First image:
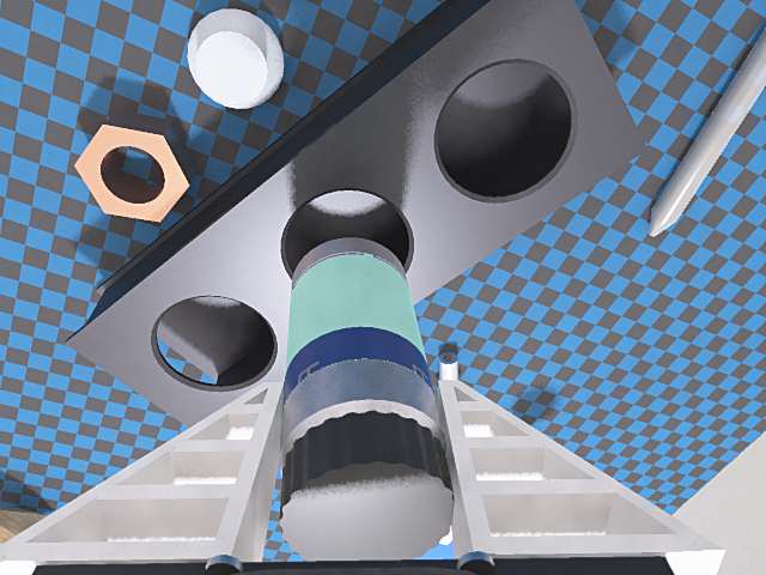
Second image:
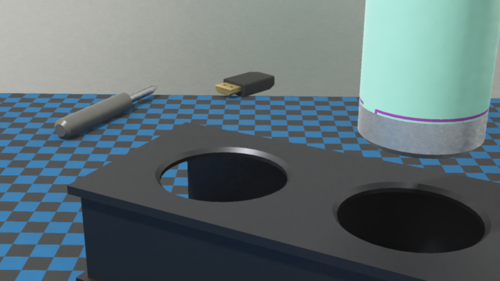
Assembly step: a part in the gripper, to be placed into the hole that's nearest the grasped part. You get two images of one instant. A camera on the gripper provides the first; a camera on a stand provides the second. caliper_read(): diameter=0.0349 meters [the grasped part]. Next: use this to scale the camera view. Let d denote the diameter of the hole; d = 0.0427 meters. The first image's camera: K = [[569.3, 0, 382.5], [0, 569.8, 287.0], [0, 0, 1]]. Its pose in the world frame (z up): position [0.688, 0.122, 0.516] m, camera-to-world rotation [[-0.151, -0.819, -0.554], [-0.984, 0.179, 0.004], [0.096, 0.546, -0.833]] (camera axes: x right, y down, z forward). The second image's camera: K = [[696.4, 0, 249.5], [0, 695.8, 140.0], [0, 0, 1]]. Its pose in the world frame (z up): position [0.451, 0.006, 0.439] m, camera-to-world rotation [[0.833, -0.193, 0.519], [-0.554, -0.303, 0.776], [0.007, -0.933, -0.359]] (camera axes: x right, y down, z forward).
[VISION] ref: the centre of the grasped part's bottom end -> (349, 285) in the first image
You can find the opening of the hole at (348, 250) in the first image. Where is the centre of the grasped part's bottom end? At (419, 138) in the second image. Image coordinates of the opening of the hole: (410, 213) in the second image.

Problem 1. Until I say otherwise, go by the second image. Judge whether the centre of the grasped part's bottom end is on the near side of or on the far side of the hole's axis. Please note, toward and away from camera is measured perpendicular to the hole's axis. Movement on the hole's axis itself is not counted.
far side
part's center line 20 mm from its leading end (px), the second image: (426, 69)
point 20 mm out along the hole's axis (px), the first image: (351, 282)
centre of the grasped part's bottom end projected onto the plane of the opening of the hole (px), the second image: (411, 212)
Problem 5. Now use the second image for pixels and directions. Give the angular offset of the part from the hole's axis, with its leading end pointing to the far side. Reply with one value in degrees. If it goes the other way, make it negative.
0
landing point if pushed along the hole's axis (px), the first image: (346, 247)
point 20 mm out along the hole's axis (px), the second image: (416, 150)
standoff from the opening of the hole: 23.5 mm
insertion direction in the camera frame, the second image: [-0.01, 0.93, 0.36]
